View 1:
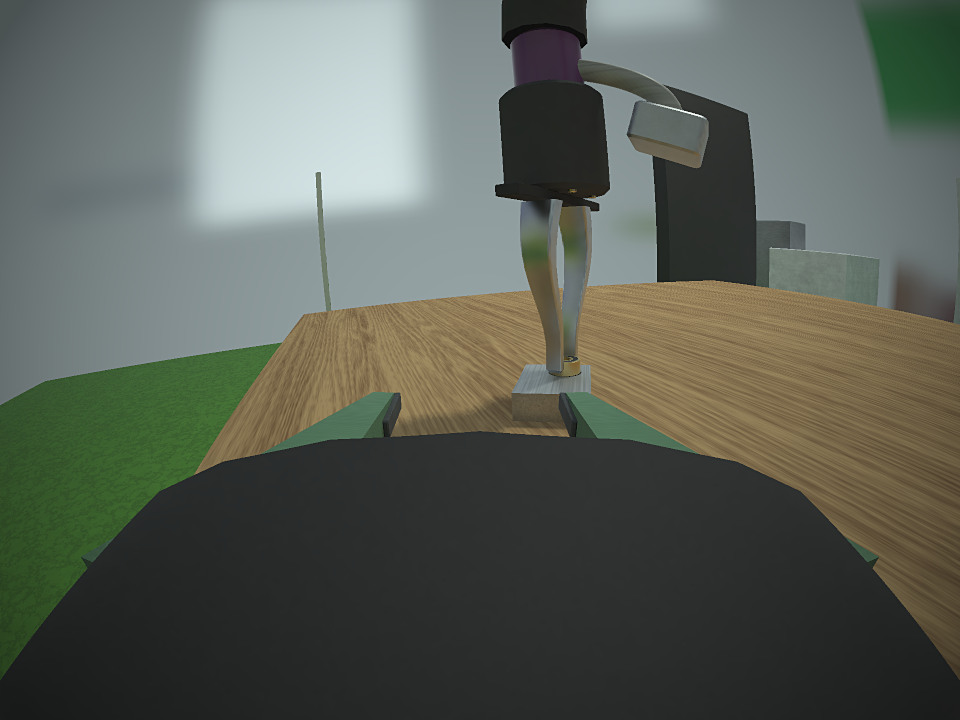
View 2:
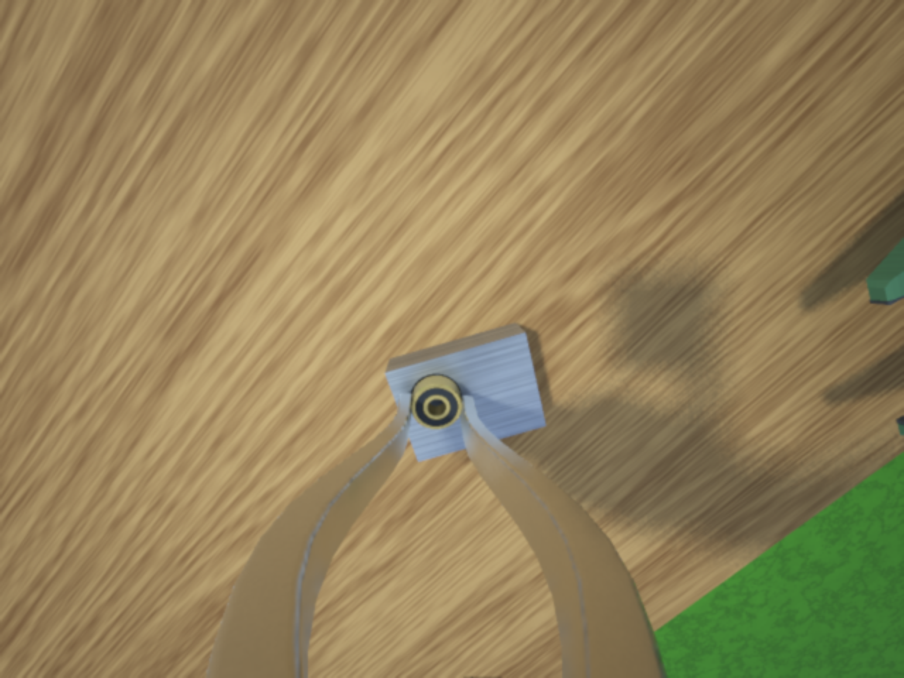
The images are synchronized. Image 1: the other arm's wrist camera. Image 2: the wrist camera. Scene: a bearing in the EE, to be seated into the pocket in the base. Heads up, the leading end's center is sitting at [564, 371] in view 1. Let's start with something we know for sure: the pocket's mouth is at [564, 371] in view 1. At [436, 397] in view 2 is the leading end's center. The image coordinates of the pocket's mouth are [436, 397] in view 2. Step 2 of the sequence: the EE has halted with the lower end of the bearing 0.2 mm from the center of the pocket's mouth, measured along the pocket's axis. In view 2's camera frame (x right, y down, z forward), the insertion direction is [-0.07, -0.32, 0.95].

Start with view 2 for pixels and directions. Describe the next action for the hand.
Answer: It's lined up and straight, so push it straight in.
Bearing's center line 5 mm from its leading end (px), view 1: [564, 364]
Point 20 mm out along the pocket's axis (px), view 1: [564, 341]
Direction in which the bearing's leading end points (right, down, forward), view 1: [0.06, 0.96, 0.26]
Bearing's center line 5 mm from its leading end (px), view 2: [436, 403]
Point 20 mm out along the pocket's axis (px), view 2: [436, 422]
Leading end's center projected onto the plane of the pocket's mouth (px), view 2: [436, 397]
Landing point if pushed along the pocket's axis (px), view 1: [564, 372]
